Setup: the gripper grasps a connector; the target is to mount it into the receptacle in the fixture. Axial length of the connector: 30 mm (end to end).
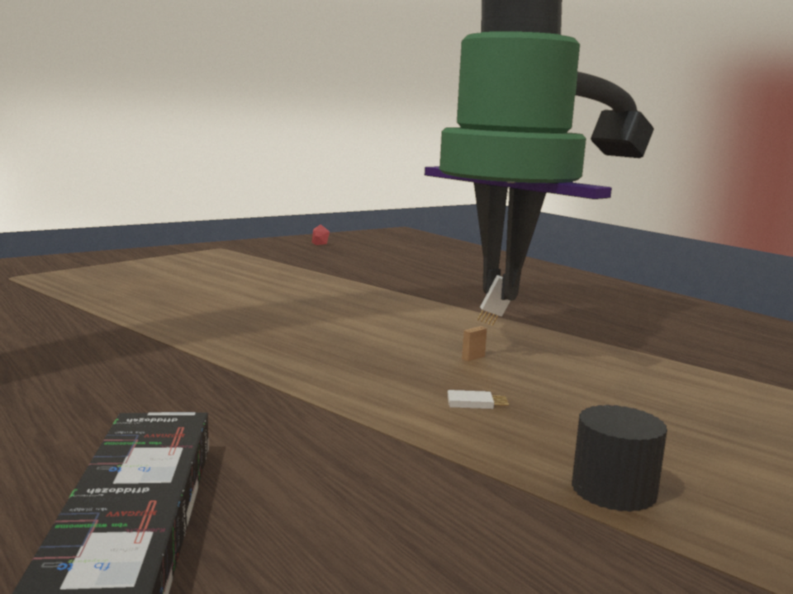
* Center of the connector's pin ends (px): (484, 323)
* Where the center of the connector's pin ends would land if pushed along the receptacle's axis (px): (484, 328)
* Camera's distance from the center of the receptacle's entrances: 44.8 cm
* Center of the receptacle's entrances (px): (475, 329)
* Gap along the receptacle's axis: 3 mm

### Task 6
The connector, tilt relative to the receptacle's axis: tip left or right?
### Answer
Left

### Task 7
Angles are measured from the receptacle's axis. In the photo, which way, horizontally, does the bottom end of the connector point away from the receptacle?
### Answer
Left

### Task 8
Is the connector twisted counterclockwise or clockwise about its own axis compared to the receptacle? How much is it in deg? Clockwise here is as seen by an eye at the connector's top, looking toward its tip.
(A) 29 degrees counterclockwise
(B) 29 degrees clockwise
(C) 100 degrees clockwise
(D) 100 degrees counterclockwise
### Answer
B
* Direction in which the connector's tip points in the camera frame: [-0.42, 0.85, 0.32]

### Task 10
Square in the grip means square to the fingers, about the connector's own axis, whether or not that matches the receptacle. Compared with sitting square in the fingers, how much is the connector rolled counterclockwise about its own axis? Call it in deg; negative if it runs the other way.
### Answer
-26
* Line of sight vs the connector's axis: 73 degrees
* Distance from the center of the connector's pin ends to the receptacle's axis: 6 mm
